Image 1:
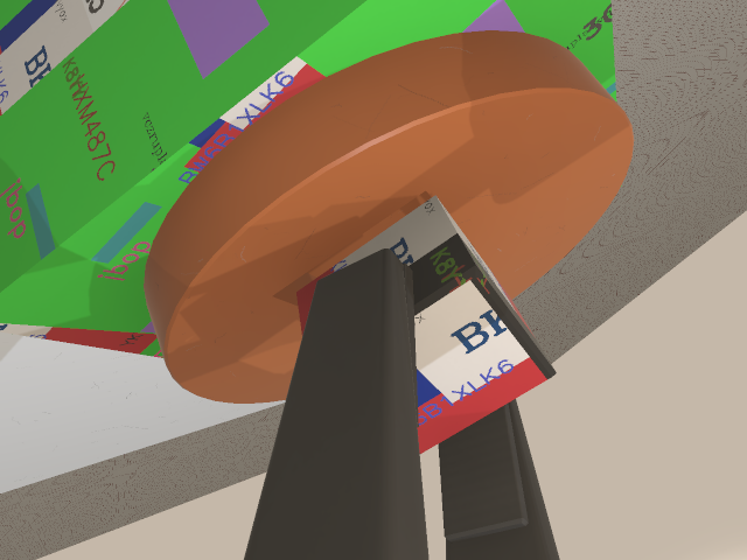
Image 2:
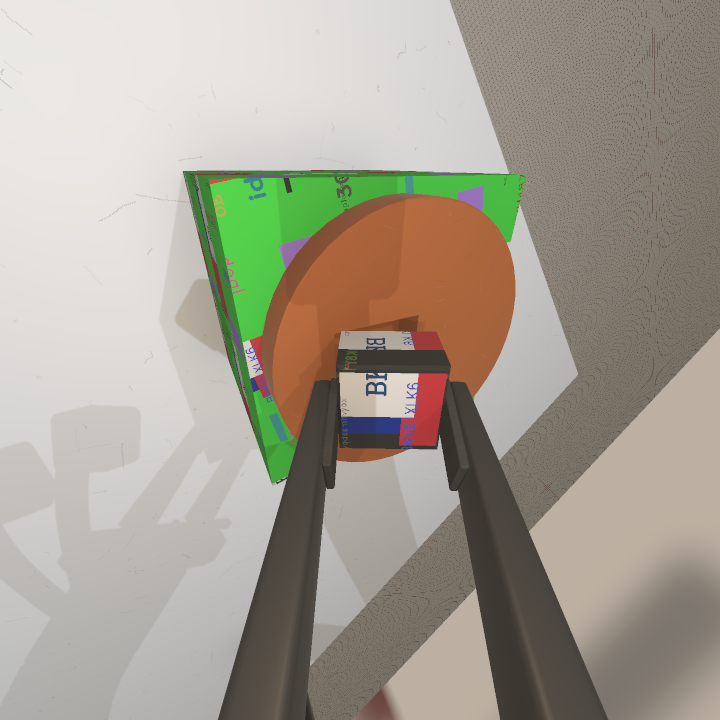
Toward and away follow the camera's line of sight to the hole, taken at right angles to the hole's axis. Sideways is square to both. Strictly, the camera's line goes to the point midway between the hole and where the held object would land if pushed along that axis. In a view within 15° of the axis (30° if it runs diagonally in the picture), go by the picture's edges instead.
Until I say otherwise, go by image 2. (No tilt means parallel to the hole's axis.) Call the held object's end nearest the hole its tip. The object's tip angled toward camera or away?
away
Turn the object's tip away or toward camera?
toward
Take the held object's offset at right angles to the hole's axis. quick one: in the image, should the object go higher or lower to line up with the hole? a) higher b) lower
b
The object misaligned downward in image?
No
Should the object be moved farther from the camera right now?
Yes
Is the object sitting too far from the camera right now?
No
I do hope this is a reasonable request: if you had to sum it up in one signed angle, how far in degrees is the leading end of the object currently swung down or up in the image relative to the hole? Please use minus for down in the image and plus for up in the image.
+21°
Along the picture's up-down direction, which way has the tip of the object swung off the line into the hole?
Upward
